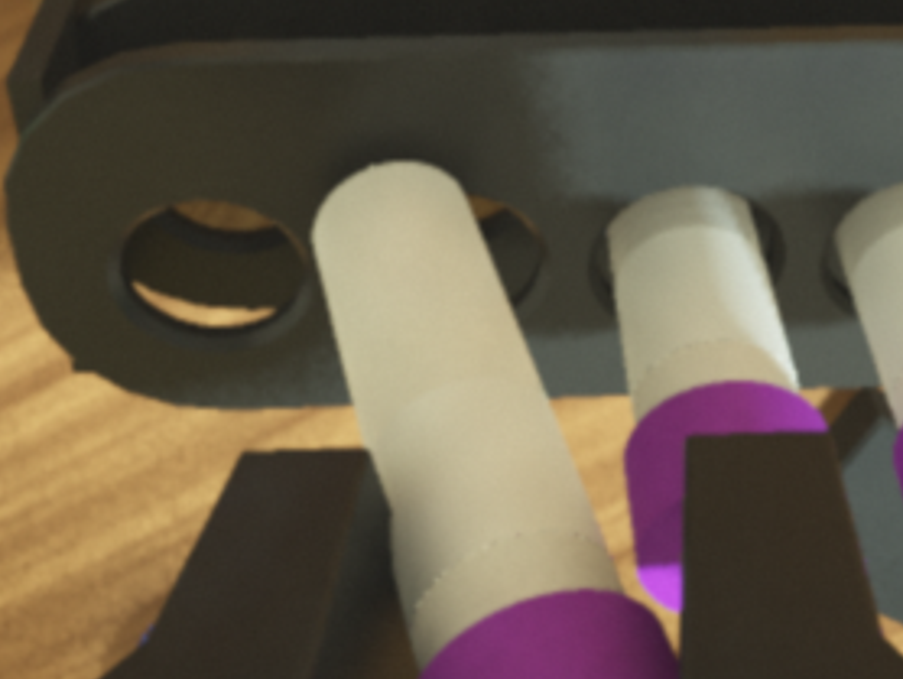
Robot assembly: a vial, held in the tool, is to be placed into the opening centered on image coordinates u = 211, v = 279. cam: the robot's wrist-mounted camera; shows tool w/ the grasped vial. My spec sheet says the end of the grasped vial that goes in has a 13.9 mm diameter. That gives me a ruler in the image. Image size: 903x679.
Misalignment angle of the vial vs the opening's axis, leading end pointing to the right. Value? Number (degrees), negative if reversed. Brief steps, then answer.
Leading end at (390, 221)
30 mm back along its center line: (470, 469)
If it were straight, that would be at (375, 495)
The difference has a component of 90.5 px to the right
At about 13.88 px/mm, that's 90.5 / 13.88 = 6.5 mm
Its tail end leans asin(6.5 / 30) = 13° that way, so its leading end points to the left
Final answer: -13

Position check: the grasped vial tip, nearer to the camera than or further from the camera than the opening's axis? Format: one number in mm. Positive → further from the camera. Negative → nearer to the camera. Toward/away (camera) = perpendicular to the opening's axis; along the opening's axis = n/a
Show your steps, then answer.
Leading end at (390, 221), opening at (211, 279)
Gap along the axis ≈ 1.6 mm
Pushed straight in, it lands at (390, 209)
Its miss has a component of 88.0 px nearer to the camera
Scale that way ≈ 8.33 px/mm
Offset = 88.0 / 8.33 = 10.6 mm
Final answer: -10.6

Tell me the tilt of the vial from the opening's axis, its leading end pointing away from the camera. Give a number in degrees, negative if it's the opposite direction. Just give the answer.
5
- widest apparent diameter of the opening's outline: 185 px
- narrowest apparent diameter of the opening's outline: 135 px
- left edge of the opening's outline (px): (117, 269)
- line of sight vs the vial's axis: 39°
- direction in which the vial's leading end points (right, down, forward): [-0.29, -0.47, 0.83]
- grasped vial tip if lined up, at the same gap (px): (208, 291)
